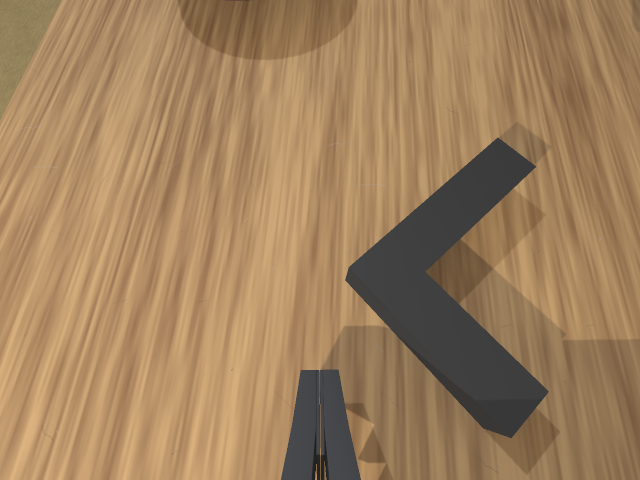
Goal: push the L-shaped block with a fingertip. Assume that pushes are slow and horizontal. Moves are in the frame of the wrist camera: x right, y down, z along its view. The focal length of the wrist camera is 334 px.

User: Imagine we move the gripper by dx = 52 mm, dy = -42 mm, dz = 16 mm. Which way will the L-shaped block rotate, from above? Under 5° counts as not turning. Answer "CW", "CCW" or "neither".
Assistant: neither
